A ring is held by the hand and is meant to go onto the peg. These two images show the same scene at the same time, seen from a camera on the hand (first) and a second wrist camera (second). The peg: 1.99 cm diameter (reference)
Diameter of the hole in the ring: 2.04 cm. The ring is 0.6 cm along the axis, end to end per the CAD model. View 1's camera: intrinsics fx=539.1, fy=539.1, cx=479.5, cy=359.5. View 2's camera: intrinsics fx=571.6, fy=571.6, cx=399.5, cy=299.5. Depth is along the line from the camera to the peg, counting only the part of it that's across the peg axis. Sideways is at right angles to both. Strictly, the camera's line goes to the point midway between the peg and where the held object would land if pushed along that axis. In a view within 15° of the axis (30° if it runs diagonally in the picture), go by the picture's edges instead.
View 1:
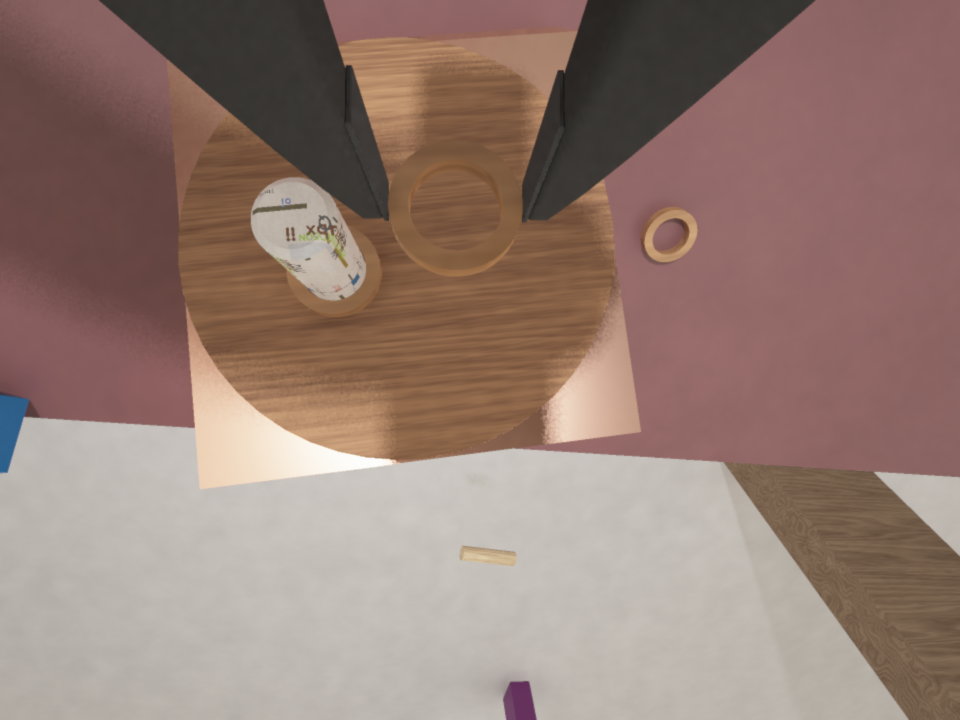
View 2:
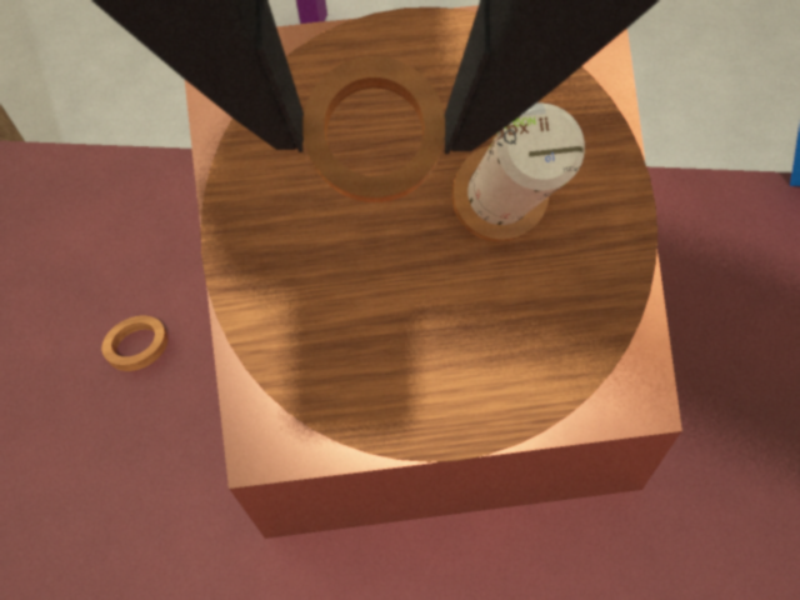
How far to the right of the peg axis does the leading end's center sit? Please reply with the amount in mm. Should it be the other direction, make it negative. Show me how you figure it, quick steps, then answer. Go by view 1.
Leading end at [455, 213], peg at [292, 215]
Gap along the axis ≈ 4.0 mm
Pushed straight on, it lands at [455, 220]
Its miss has a component of 151.7 px to the right
Scale that way ≈ 4.36 px/mm
Offset = 151.7 / 4.36 = 34.8 mm
Answer: +34.8

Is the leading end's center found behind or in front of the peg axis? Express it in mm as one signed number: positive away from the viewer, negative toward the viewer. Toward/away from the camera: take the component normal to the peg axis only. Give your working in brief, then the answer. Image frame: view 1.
View 1: leading end at [455, 213], peg at [292, 215]
View 2: leading end at [374, 135], peg at [543, 143]
Let g be the gap along the axis, d the offset away from view 1's camera, and s the offset to the right in view 1
s ≈ 34.8 mm
In view 1 it looks -19.3 mm out along the axis: 0.42 g + 0.86 d - 0.28 s = -19.3
In view 2 it looks -20.8 mm out along the axis: 0.39 g - 0.44 d - 0.81 s = -20.8
Solving: g = 4.1 mm, d = -13.1 mm
Answer: -13.1

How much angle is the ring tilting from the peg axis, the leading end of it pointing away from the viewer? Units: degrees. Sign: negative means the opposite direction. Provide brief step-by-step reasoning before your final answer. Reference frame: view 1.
If it were straight, the ring would be seen about 21° from end-on
It's seen about 21° from end-on
Its back end leans 21 - 21 = 0°
Answer: 0

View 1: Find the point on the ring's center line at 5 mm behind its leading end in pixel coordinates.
[455, 205]

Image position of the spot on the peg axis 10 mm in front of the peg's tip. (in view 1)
[278, 198]

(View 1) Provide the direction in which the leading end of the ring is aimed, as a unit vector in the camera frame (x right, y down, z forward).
[-0.07, 0.10, 0.99]

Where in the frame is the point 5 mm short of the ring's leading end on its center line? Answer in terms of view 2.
[374, 127]

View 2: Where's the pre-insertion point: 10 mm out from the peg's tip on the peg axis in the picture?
[556, 128]

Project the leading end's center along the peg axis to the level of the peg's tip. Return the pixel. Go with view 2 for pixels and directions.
[375, 141]
